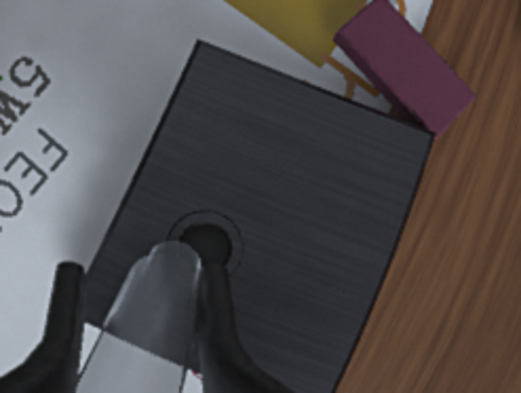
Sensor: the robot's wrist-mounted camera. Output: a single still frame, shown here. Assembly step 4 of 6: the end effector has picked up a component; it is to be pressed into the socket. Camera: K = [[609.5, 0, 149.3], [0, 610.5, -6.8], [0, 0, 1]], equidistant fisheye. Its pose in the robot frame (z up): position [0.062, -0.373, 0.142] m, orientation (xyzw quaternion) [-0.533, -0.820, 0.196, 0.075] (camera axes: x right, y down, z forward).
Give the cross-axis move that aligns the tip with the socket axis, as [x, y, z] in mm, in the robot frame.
[-5.0, 4.2, 0.0]

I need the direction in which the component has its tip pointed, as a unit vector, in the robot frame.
[-0.46, -0.08, -0.88]

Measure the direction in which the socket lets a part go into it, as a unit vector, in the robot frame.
[0.00, 0.00, -1.00]

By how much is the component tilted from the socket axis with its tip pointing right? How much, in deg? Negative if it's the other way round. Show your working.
Tip at (174, 262)
30 mm back along its center line: (143, 350)
If it were straight, that would be at (165, 267)
The difference has a component of 23.2 px left
At about 6.6 px/mm, that's 23.2 / 6.6 = 3.5 mm
Its rear end leans asin(3.5 / 30) = 7° that way, so its tip points right
So: 7

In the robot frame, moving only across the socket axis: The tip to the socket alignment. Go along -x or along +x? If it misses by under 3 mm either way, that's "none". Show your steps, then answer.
Move right ≈ 5.9 mm, along [-0.42, 0.91, 0.00]
Move toward the bottom of the picture ≈ -2.7 mm, along [0.91, 0.42, 0.00]
x: 5.9 × -0.42 + -2.7 × 0.91 = -4.9 mm
So: -x

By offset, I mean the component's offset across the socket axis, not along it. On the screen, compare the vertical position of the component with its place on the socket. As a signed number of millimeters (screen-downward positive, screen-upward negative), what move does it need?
-2.7 mm

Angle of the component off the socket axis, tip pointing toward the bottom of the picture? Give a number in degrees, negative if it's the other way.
-27

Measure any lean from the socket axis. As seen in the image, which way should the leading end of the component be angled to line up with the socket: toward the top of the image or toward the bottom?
bottom

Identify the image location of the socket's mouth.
(204, 248)

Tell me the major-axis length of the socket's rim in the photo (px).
53 px

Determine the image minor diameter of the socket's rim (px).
51 px

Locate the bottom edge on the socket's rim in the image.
(204, 273)

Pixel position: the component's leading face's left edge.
(150, 260)

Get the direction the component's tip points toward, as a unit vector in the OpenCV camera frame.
[0.19, -0.06, 0.98]

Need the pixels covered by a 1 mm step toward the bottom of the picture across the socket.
4.8

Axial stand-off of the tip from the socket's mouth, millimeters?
Unclear from nearly end-on: about 0 to 8 mm. A look from the side would settle it.

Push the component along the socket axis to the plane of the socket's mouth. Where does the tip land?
(175, 261)

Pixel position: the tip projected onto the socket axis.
(204, 248)

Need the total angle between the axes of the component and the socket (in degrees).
28°
